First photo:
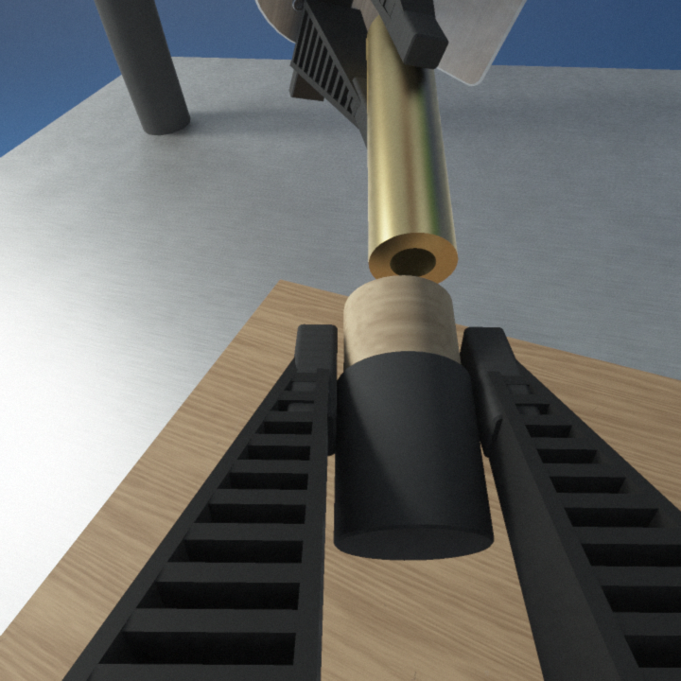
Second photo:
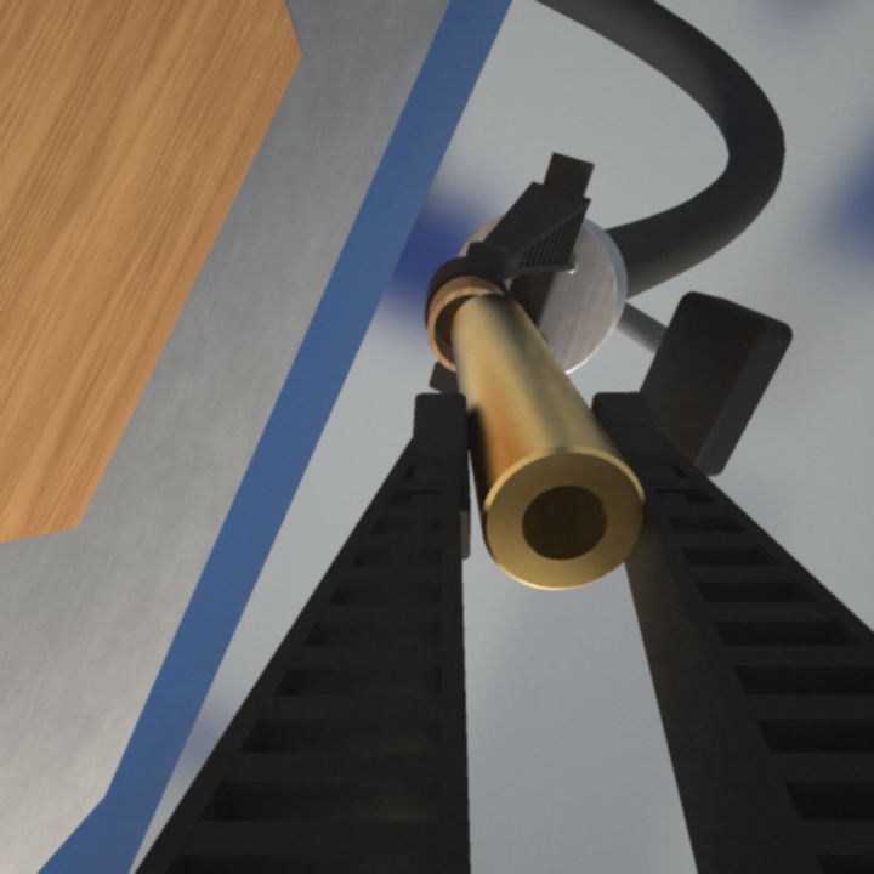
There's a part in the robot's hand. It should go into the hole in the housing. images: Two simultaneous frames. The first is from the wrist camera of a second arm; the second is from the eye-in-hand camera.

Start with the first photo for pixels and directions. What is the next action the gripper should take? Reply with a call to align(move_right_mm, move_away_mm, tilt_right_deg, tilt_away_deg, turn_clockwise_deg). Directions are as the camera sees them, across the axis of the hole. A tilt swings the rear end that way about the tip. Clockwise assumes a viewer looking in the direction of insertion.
align(-4.3, 2.9, -1, 2, 0)
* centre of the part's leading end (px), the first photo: [412, 263]
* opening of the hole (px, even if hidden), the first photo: [397, 310]
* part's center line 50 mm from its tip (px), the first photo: [403, 128]
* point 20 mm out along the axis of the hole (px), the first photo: [393, 246]
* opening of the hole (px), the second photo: [471, 332]
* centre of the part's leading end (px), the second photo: [490, 333]
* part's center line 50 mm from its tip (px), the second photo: [515, 398]
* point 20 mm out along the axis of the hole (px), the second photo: [474, 352]
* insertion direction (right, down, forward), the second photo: [0.01, -0.39, 0.92]
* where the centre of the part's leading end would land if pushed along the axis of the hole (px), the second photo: [487, 323]
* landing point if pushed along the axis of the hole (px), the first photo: [416, 301]
